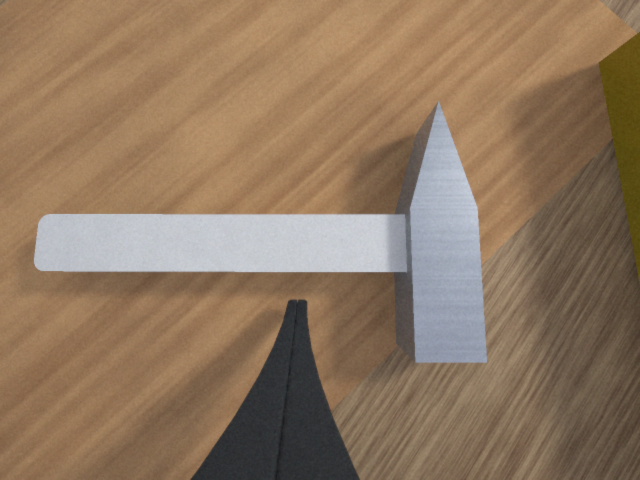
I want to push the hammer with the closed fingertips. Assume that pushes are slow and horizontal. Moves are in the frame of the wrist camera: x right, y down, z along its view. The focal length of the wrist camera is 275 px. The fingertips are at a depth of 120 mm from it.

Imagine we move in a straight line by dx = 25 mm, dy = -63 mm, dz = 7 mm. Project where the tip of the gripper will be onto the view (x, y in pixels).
(354, 163)

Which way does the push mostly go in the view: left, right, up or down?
up

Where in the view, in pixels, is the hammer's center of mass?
(413, 252)

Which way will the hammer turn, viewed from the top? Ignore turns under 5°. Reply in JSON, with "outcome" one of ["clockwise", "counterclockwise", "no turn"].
{"outcome": "clockwise"}
